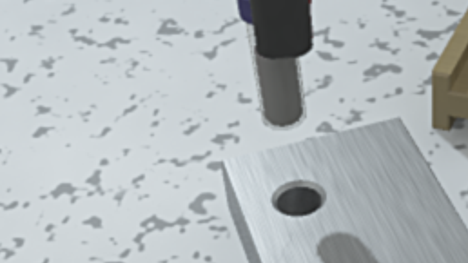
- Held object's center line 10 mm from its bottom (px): (280, 88)
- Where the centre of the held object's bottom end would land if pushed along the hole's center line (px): (292, 186)
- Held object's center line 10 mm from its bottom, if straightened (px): (281, 88)
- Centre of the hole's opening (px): (298, 198)
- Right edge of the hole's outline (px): (321, 195)
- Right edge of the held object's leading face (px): (304, 115)
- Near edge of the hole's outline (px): (300, 213)
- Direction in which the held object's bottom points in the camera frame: [0.10, 0.72, 0.69]
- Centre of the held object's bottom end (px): (284, 118)

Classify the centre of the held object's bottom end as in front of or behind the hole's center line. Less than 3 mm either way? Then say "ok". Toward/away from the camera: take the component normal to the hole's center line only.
Behind
